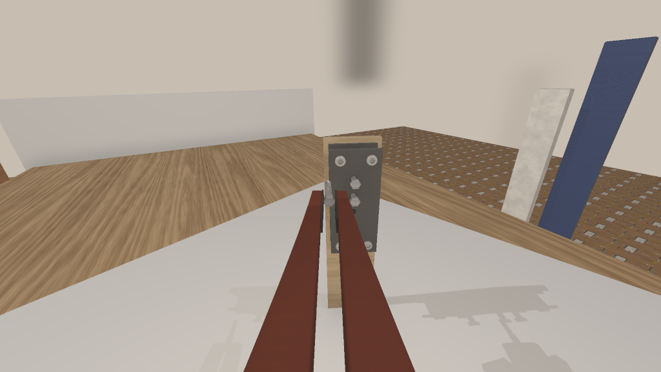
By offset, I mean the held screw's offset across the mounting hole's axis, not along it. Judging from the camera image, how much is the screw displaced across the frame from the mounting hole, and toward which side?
10.3 mm toward the left
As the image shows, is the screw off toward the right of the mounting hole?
No
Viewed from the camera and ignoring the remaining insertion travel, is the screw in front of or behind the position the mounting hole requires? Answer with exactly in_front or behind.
in_front
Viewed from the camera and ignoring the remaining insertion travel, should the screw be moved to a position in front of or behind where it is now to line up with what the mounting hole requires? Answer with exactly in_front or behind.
behind
